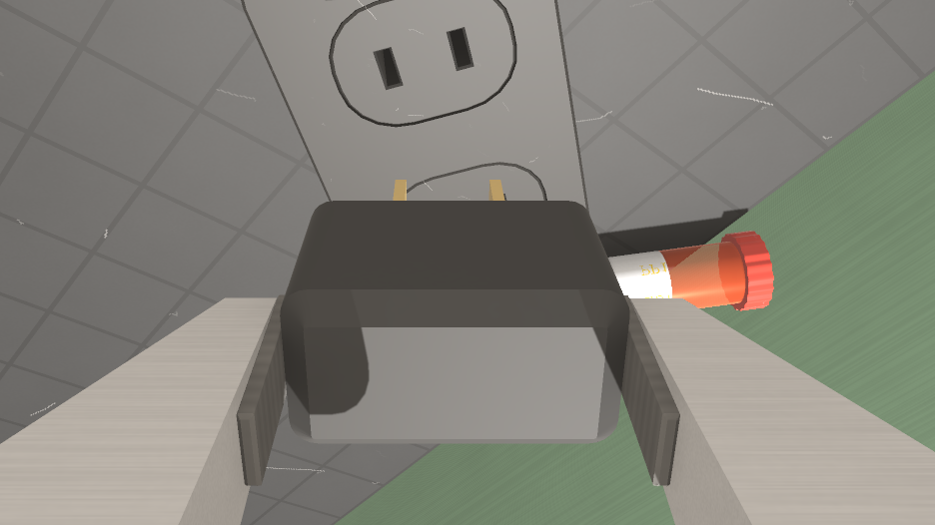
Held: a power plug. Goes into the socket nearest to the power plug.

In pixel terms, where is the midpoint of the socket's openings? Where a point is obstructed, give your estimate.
[424, 59]

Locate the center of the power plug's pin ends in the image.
[447, 200]

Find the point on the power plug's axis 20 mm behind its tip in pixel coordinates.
[450, 265]

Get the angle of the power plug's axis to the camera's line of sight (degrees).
22°

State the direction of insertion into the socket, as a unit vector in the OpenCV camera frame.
[-0.11, -0.69, 0.72]

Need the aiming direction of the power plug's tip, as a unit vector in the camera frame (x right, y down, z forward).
[0.00, -0.42, 0.91]

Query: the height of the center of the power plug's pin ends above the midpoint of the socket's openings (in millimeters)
37.9 mm

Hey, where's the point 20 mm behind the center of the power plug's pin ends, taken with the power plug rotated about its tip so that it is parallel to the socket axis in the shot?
[467, 309]

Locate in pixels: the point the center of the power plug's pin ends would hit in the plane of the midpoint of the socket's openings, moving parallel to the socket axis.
[421, 53]

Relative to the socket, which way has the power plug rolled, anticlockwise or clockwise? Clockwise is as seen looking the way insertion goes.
Clockwise

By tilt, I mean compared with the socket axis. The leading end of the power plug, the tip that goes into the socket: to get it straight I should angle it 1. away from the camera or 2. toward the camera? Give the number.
2

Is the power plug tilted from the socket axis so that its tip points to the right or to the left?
Right

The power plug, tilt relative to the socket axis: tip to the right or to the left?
Right

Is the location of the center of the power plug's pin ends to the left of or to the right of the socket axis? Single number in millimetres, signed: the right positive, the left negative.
-0.3

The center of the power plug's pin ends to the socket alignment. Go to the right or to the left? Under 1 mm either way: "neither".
neither

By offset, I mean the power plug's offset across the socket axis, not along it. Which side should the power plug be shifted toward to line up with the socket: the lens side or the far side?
the far side
